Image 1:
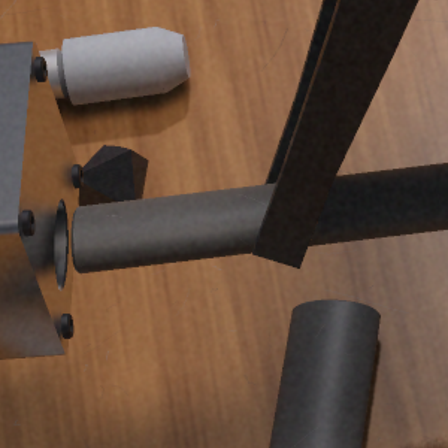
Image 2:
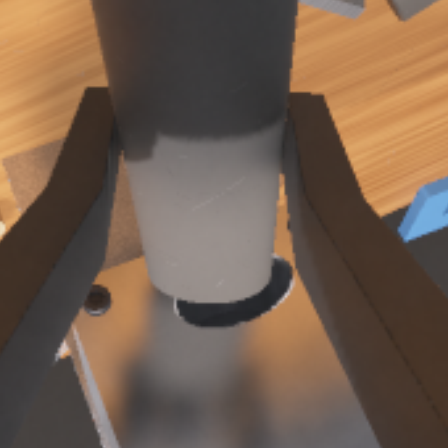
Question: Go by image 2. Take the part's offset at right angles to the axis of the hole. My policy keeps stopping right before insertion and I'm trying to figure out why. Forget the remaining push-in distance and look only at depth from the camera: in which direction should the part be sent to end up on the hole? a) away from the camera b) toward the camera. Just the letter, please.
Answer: b
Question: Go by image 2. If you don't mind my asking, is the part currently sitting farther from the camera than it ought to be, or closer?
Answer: farther
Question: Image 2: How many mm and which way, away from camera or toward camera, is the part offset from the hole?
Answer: 1 mm away from the camera.
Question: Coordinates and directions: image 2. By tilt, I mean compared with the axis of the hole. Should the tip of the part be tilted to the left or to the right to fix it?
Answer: The tip should be tilted to the left.
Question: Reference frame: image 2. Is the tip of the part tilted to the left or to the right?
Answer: The tip is tilted to the right.
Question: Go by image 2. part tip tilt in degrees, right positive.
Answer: 3.6
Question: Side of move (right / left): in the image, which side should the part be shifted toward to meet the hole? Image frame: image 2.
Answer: Right
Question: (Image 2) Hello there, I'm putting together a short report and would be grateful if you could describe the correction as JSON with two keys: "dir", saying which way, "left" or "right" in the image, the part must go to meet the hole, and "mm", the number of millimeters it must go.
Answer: {"dir": "right", "mm": 5}
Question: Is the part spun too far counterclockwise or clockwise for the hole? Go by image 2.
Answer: Clockwise
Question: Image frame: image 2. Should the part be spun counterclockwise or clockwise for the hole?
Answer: Counterclockwise
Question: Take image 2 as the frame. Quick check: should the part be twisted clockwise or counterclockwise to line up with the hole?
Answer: counterclockwise
